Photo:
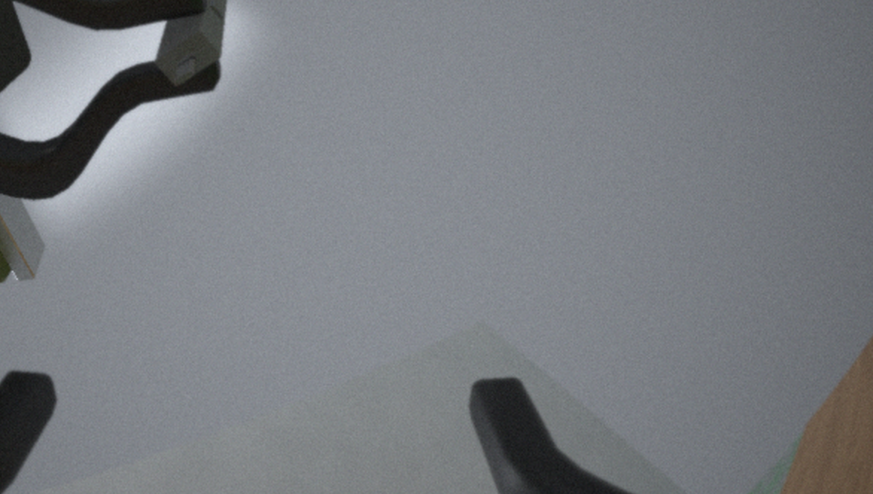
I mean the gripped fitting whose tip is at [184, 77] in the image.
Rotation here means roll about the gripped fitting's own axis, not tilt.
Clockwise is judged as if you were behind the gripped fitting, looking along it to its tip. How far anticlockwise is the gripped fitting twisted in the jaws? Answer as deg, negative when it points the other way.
-25
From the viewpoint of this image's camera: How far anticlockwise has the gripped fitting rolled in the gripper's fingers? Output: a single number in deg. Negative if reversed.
25
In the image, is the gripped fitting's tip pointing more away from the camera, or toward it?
Toward
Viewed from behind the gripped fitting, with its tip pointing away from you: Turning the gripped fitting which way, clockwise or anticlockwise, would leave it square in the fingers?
Anticlockwise
